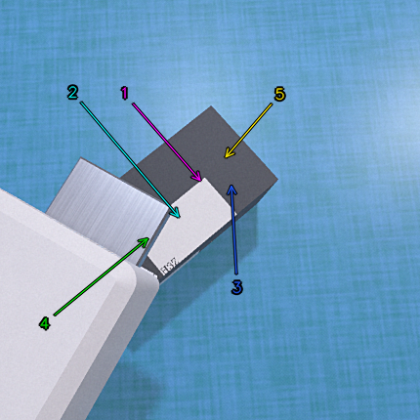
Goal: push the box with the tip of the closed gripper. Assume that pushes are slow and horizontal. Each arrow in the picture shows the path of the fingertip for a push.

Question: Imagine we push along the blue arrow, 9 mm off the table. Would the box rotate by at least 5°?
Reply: Yes.
